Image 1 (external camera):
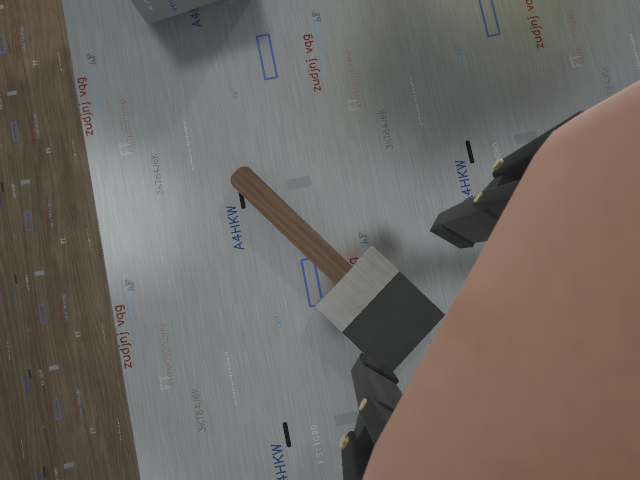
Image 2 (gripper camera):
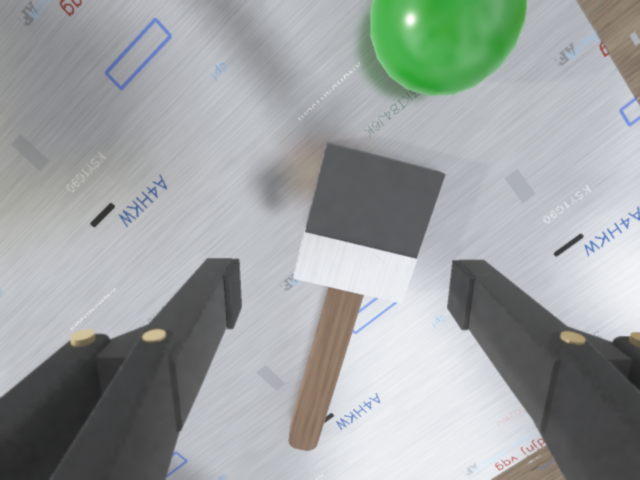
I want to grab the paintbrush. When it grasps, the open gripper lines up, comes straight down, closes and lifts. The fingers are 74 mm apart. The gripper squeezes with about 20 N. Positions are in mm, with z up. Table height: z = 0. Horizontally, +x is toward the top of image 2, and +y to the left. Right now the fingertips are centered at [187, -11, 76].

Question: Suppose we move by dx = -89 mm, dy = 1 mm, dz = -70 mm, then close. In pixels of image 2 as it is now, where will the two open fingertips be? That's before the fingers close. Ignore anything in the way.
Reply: [270, 375] and [396, 376]

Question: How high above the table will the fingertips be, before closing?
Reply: 6 mm

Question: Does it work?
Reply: Yes.

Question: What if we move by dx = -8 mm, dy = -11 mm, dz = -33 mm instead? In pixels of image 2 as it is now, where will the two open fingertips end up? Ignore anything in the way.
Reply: [281, 269] and [449, 270]

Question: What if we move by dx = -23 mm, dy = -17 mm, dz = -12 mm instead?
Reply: [292, 323] and [476, 324]

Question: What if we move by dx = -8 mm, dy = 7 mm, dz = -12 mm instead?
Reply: [230, 291] and [420, 292]

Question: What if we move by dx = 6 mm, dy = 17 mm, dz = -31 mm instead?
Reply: [213, 240] and [387, 241]
